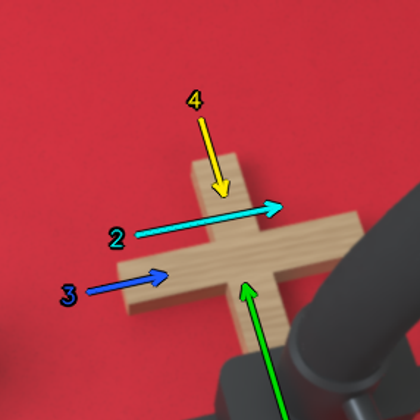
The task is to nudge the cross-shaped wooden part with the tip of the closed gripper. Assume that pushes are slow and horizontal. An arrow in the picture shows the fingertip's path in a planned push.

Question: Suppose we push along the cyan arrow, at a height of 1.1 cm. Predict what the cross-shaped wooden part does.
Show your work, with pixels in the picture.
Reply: The push goes from [137, 235] to [279, 206].
In the picture, it goes mostly right.
The center of mass is at [242, 263].
The push's line passes above the center of mass.
Pushing right, above the center of mass, turns it clockwise.
Answer: It slides, and turns clockwise by about 35° (seen from above).
